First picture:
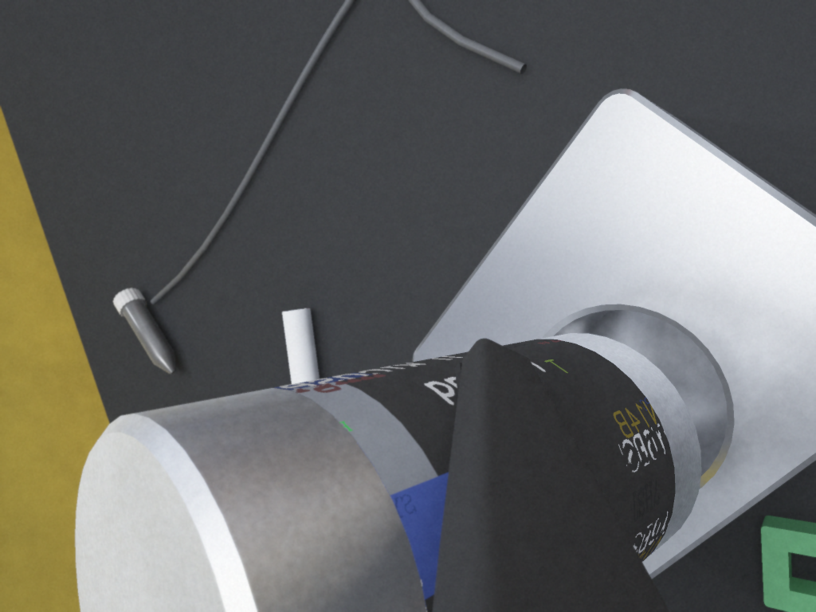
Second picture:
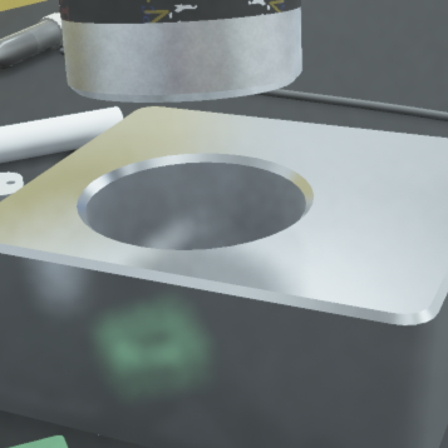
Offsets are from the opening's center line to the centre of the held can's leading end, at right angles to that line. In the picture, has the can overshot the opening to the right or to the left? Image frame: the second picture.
It has overshot to the left.

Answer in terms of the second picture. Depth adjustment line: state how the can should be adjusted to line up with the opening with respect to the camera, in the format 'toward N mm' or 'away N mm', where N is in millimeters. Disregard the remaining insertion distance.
away 2 mm

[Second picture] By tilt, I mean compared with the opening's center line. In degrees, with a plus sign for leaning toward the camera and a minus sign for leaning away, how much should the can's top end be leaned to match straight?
+9°
